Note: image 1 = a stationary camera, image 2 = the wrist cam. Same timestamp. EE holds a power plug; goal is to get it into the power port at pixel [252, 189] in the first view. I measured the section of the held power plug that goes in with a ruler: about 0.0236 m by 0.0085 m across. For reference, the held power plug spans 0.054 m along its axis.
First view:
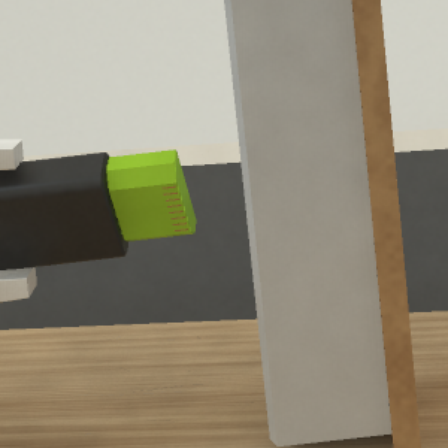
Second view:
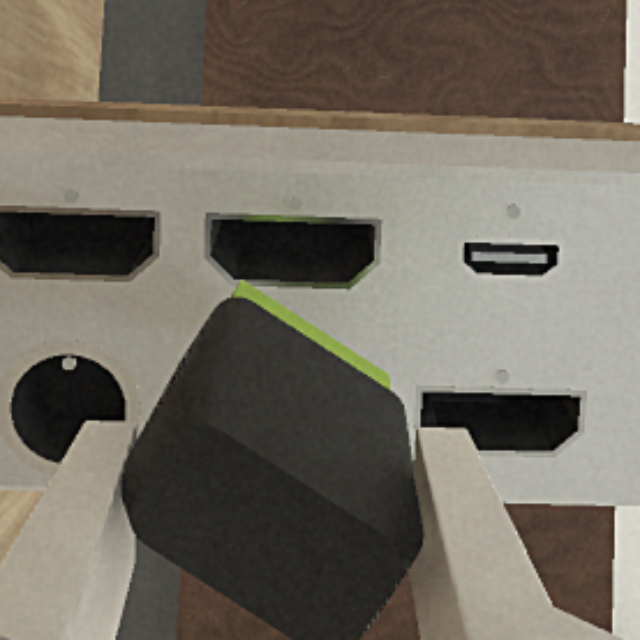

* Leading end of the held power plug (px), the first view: [185, 196]
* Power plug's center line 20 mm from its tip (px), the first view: [105, 205]
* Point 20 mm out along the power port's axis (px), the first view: [172, 197]
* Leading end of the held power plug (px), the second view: [298, 352]
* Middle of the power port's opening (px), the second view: [292, 251]
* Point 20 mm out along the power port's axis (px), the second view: [289, 296]
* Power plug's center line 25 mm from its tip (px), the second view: [287, 417]
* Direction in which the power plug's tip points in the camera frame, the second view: [0.00, -0.02, 1.00]
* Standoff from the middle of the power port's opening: 15.9 mm
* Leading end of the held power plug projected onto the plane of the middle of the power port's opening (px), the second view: [300, 311]
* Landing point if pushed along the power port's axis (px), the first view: [250, 190]
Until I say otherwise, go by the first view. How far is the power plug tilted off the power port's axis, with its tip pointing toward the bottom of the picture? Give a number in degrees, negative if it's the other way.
-1
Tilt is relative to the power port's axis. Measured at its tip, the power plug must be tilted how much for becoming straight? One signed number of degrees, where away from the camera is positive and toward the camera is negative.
+6°
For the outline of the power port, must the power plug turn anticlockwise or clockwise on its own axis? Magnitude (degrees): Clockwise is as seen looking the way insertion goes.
30 degrees anticlockwise
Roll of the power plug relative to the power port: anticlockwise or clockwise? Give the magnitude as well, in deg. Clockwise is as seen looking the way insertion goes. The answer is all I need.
30 degrees clockwise
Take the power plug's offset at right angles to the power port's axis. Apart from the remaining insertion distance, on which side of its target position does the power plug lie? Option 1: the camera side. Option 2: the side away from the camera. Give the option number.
1
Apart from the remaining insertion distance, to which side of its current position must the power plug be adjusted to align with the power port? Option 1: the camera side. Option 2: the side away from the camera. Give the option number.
2
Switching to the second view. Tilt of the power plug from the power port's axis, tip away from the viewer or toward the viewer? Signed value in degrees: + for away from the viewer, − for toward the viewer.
6
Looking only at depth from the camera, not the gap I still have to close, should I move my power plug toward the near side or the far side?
Toward the near side.
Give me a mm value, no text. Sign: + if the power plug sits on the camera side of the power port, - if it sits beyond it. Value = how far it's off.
-9.1
